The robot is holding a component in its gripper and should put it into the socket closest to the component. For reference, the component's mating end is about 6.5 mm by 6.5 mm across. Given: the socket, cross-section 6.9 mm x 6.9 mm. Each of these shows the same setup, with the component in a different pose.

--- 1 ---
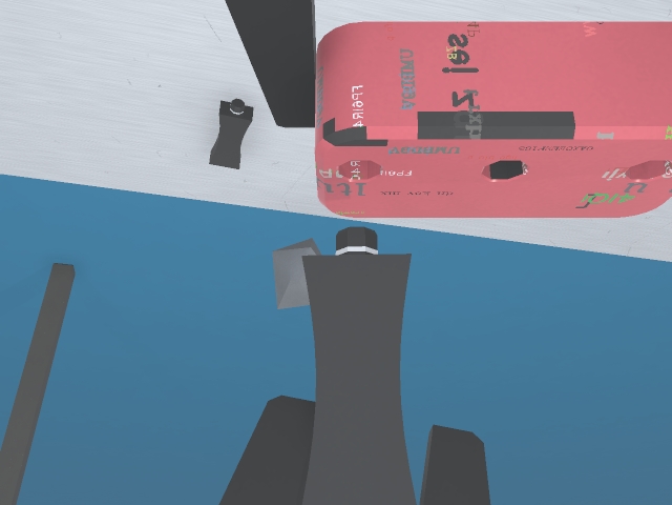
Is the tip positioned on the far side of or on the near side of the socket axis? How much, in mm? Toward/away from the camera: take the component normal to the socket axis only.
1.8 mm to the far side

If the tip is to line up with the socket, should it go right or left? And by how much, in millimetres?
0.6 mm right
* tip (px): (356, 233)
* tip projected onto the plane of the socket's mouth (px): (356, 176)

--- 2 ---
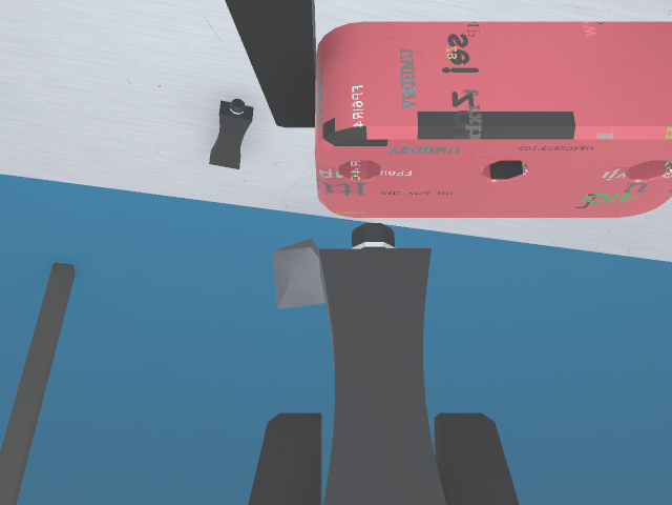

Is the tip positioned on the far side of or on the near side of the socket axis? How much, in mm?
0.4 mm to the near side

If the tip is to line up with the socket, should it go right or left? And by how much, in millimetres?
1.8 mm left
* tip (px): (372, 231)
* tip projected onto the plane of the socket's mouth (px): (371, 170)

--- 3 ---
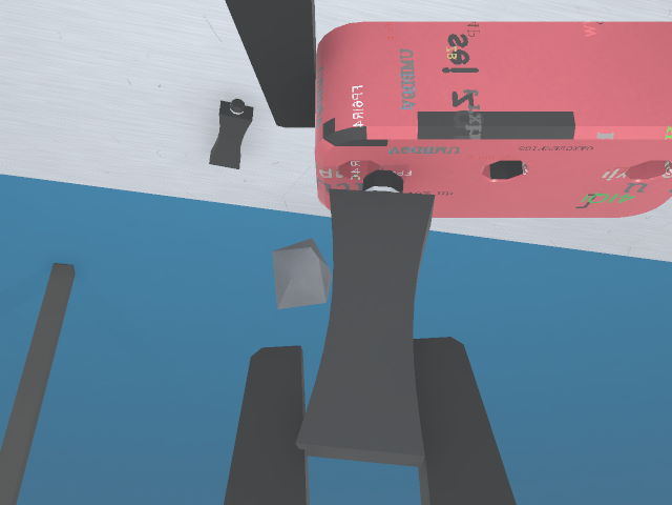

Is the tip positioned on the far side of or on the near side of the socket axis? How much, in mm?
2.1 mm to the far side

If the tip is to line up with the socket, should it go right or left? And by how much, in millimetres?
3.9 mm left
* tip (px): (383, 180)
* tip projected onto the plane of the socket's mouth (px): (383, 176)

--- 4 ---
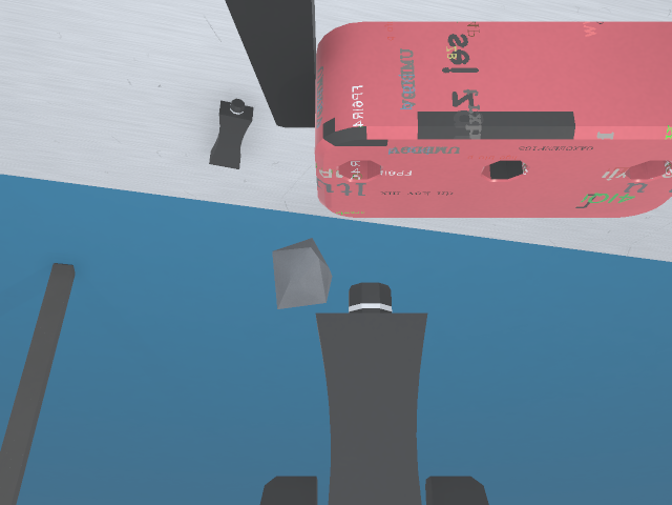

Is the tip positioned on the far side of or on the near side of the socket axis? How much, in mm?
3.1 mm to the far side

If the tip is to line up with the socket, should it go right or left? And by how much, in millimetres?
1.3 mm left
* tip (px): (369, 287)
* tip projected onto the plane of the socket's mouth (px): (367, 179)

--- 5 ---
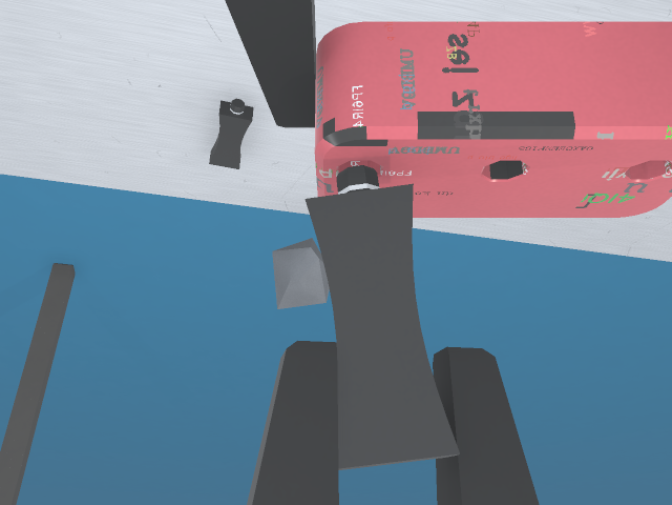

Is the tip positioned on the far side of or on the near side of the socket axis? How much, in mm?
1.3 mm to the near side

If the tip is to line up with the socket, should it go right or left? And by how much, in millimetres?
0.5 mm right
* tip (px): (356, 174)
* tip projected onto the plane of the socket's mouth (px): (356, 167)

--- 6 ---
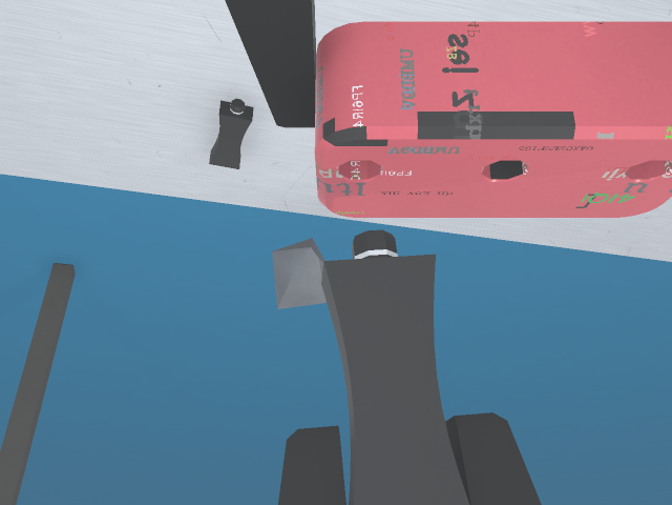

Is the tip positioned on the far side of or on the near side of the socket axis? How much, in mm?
0.4 mm to the near side

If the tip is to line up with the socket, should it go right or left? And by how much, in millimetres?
1.8 mm left
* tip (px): (372, 238)
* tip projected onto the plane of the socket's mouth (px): (371, 170)
